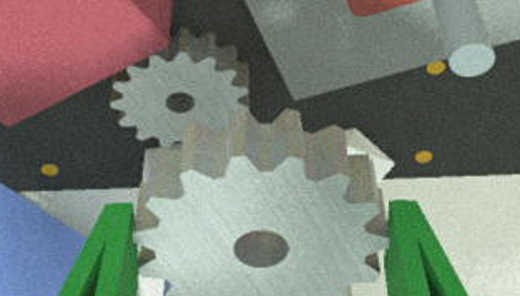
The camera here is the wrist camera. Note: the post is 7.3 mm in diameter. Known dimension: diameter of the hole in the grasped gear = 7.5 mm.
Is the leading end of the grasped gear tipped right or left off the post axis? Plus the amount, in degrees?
0°
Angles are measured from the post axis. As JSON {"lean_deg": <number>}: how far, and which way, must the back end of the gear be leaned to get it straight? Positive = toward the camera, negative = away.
{"lean_deg": -6}
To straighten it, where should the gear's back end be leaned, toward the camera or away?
It should be leaned away from the camera.
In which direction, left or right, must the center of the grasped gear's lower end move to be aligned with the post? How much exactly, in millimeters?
35.1 mm right
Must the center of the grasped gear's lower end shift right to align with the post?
yes
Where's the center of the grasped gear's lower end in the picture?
(260, 199)
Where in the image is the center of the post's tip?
(472, 60)
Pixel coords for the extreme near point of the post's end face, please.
(471, 44)
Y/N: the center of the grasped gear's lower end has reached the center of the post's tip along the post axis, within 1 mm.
no
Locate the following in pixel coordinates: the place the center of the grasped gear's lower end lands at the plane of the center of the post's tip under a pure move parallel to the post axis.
(256, 87)
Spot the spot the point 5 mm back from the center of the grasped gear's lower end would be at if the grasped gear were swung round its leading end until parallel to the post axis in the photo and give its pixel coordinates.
(261, 229)
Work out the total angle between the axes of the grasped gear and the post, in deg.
6
